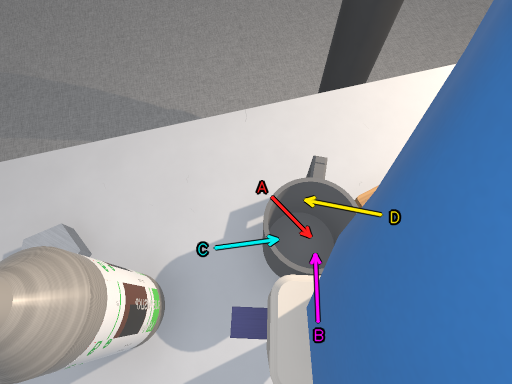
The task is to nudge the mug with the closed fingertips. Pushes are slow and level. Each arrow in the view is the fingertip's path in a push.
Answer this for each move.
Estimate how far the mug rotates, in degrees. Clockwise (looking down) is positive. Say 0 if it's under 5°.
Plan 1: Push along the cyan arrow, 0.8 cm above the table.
0
